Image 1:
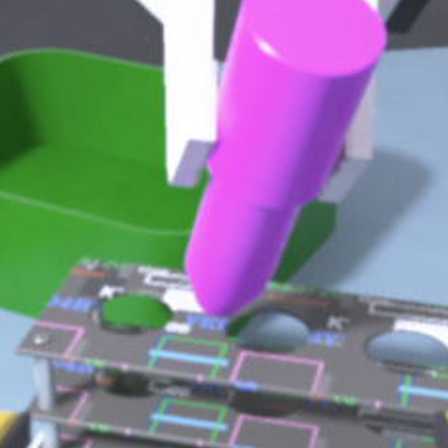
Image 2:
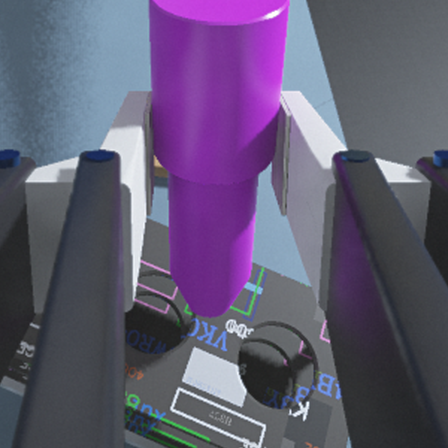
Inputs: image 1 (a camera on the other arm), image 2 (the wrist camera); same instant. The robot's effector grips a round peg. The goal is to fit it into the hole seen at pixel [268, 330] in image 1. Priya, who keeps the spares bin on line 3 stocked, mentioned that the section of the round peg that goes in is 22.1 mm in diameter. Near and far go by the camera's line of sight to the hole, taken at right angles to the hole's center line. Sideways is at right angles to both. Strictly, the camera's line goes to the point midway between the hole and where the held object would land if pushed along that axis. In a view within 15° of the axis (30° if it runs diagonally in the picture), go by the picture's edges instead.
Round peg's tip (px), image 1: (217, 298)
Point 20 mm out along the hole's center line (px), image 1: (271, 265)
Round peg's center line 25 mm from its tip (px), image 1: (238, 239)
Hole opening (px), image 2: (154, 312)
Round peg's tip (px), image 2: (209, 299)
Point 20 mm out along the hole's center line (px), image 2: (163, 291)
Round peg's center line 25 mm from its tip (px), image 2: (211, 234)
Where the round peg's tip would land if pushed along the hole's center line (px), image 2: (201, 310)
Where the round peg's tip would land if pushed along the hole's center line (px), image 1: (217, 335)
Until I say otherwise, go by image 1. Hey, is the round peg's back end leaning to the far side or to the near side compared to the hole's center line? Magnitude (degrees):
23° to the near side
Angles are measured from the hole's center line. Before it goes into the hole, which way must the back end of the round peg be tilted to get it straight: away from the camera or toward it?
The back end must be tilted 23° away from the camera.
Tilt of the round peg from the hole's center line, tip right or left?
Left
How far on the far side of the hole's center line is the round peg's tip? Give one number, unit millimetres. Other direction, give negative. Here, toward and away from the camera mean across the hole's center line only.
-3
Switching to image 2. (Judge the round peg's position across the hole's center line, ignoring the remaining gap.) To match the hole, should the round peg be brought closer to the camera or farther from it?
Closer
